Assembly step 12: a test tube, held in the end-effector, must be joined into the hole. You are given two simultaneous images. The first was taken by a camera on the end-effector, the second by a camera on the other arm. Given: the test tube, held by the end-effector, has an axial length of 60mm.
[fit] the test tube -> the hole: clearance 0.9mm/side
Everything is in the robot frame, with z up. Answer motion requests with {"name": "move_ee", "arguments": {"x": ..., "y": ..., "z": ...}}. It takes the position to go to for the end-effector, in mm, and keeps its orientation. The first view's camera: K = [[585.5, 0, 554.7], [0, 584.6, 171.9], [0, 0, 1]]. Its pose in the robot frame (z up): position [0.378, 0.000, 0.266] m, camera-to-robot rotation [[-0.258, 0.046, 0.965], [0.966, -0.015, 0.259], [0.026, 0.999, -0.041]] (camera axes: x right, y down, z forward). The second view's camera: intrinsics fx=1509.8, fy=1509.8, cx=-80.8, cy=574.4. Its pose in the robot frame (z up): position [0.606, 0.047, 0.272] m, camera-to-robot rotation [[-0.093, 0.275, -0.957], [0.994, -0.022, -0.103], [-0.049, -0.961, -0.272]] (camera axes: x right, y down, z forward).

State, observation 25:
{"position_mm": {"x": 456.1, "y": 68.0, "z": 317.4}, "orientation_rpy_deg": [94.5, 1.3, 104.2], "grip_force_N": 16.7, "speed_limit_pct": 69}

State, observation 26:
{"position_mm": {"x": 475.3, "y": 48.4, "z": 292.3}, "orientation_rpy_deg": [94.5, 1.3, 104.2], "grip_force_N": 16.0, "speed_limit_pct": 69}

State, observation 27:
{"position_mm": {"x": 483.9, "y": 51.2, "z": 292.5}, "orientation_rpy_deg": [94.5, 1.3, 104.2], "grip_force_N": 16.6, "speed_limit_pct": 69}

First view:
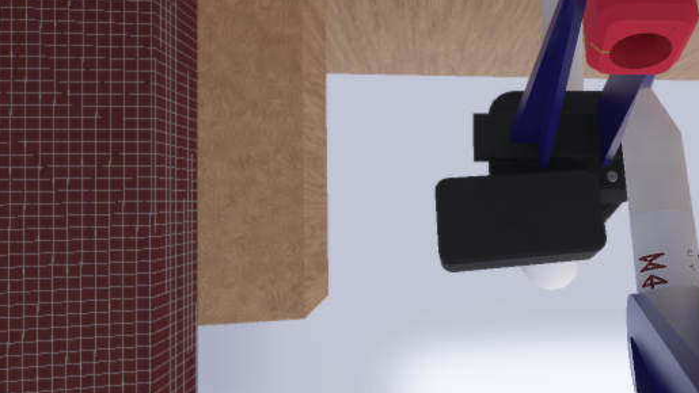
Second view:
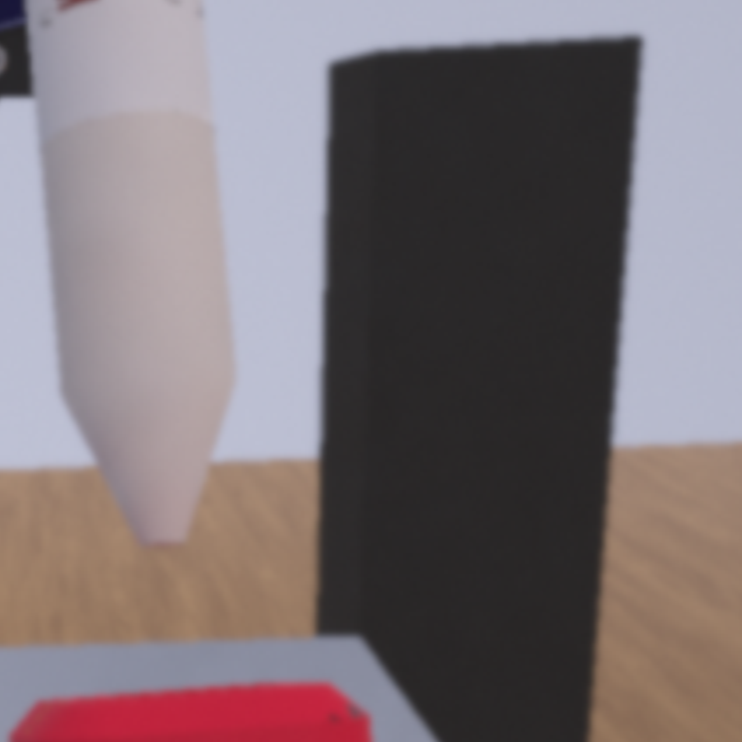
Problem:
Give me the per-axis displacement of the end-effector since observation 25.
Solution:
{"x": 27.8, "y": -16.8, "z": -24.9}

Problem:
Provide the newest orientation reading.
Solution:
[94.5, 1.3, 104.2]
